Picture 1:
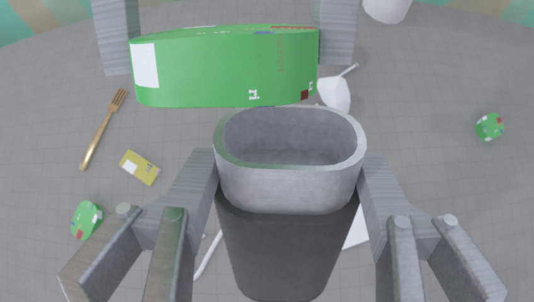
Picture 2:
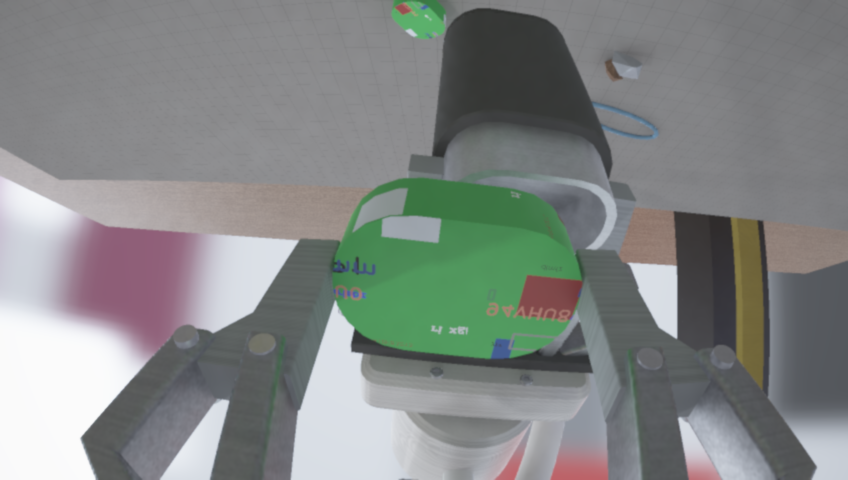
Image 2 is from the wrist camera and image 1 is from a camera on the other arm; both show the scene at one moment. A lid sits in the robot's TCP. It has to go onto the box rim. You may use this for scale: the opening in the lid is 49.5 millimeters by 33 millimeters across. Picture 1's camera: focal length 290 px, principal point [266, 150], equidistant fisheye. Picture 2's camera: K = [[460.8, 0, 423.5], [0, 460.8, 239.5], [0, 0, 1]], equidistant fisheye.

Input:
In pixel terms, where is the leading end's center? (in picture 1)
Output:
[225, 86]
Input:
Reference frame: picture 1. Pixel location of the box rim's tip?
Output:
[290, 132]
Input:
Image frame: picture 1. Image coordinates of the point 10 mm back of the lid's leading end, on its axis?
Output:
[223, 53]
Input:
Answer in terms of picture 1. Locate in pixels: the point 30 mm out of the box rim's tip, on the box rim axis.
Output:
[293, 42]
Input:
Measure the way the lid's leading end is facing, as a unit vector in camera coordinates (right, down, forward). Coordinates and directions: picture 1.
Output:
[0.01, 0.88, 0.48]
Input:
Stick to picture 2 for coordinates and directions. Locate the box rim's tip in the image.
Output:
[529, 220]
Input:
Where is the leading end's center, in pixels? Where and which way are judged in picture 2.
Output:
[457, 250]
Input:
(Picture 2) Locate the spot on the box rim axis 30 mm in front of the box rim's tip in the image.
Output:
[538, 314]
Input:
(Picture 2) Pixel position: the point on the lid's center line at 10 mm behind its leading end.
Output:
[457, 275]
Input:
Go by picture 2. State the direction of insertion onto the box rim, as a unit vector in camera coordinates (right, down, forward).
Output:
[0.08, -0.74, 0.67]
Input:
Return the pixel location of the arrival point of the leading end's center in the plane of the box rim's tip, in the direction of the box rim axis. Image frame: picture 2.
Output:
[459, 206]
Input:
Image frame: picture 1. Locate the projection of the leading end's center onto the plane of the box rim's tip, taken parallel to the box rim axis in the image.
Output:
[230, 127]
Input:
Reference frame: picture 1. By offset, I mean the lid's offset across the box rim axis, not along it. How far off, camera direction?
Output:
4.1 mm too far from the camera.
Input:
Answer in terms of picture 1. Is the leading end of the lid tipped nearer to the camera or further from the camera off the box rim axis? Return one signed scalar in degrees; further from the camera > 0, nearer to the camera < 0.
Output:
-14
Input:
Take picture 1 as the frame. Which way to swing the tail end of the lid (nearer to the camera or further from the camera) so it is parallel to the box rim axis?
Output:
nearer
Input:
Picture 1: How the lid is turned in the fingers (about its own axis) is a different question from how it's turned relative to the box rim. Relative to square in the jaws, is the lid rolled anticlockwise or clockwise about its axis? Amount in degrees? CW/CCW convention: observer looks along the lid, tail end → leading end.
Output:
5° clockwise
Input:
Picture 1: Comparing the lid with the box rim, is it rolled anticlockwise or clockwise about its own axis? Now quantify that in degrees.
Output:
1° anticlockwise
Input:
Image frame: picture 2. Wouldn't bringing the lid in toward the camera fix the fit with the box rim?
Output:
No
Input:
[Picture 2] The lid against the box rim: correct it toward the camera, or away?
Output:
away
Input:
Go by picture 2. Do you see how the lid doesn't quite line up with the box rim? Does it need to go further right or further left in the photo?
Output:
It needs to go further right.
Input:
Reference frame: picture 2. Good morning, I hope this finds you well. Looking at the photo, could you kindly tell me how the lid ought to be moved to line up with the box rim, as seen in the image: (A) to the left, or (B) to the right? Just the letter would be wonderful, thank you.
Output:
B
